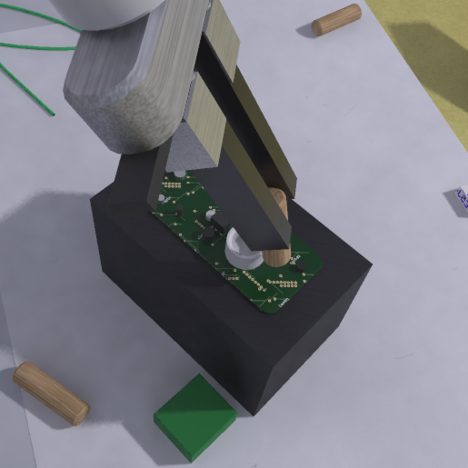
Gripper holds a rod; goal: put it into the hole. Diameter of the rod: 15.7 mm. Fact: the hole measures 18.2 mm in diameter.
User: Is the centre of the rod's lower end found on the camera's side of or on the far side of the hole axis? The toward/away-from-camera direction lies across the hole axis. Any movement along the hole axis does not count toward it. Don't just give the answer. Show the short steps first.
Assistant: Tip at (276, 256), hole at (247, 240)
Gap along the axis ≈ 8.3 mm
Pushed straight in, it lands at (274, 263)
Its miss has a component of 15.9 px towards the camera
Scale that way ≈ 1.52 px/mm
Offset = 15.9 / 1.52 = 10.5 mm
So: Camera's side

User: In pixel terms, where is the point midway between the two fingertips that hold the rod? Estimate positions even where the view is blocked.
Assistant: (274, 214)

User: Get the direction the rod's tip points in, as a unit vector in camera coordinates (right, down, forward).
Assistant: [0.12, 0.58, 0.80]

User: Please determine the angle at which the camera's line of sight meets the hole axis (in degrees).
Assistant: 31 degrees
